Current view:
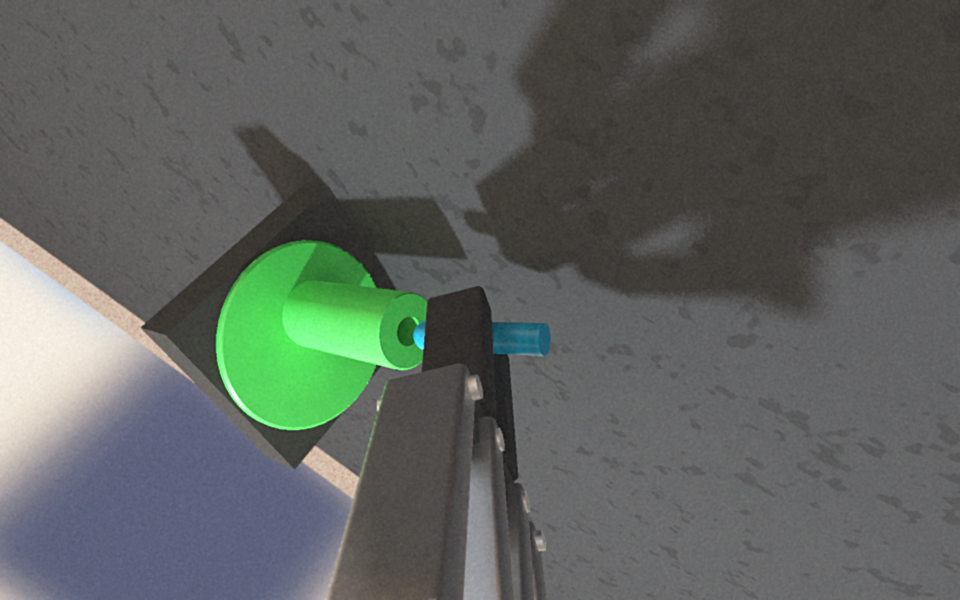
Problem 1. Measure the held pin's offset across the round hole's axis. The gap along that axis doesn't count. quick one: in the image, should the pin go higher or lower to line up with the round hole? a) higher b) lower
a
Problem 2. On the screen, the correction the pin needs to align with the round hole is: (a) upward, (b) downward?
(a) upward
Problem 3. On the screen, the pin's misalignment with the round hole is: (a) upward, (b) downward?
(b) downward
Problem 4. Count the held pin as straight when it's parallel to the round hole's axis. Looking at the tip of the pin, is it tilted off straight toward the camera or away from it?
Toward
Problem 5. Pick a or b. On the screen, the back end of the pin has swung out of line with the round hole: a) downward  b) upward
b
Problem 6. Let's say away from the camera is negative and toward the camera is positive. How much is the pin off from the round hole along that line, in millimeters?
+4.3 mm
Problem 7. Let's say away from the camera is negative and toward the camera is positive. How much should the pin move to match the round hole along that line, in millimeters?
-4.3 mm
